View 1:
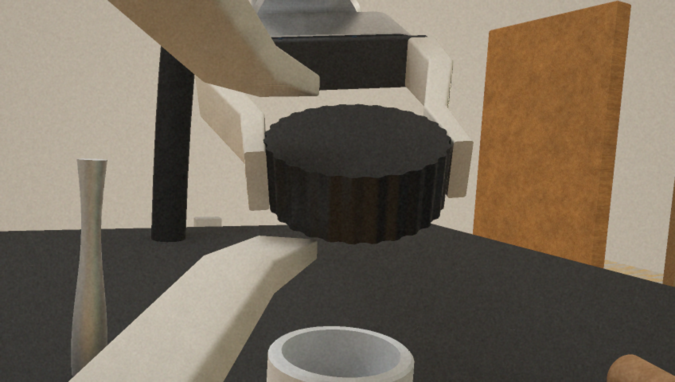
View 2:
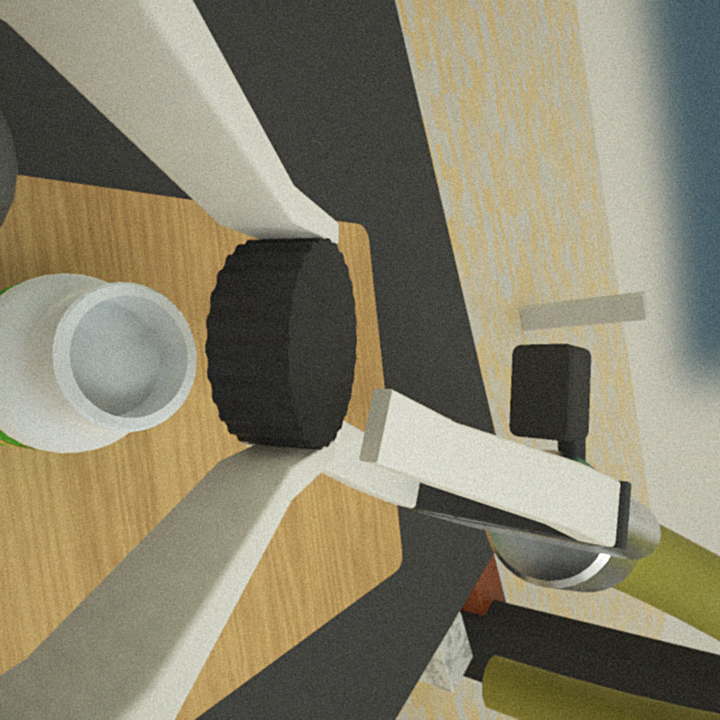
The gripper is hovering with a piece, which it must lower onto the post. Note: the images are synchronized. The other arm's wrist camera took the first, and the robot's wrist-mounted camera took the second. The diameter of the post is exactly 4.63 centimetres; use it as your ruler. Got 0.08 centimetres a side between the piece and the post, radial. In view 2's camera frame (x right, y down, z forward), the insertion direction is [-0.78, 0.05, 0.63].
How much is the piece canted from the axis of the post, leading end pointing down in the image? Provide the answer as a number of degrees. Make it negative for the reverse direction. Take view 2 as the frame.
-7
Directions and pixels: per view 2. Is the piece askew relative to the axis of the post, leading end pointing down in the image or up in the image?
Up
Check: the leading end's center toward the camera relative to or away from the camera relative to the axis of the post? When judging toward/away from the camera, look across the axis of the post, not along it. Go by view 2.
Away
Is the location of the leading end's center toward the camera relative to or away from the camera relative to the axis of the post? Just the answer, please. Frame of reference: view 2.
Away
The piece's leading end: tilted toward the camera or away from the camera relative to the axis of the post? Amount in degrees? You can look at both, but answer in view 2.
Toward, 23 degrees
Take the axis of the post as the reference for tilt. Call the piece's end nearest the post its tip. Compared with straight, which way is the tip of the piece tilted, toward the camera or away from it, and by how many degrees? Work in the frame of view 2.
Toward the camera, 23°
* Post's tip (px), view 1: (341, 350)
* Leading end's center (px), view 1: (355, 194)
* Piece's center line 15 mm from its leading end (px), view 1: (356, 148)
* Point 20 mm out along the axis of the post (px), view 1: (344, 289)
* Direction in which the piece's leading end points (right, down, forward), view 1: [0.00, 0.88, 0.48]
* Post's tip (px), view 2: (133, 356)
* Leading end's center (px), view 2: (259, 342)
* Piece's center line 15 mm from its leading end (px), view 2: (314, 344)
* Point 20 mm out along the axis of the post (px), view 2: (169, 352)
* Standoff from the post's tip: 51 mm
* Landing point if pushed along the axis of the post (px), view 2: (154, 354)
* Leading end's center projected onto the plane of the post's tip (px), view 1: (345, 359)
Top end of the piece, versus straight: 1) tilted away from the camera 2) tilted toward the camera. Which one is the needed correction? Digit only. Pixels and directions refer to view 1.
1
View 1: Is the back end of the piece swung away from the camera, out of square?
No
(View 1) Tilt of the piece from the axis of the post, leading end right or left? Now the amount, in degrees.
Right, 2 degrees
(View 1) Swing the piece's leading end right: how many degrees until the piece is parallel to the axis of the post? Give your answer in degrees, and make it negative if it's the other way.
-2
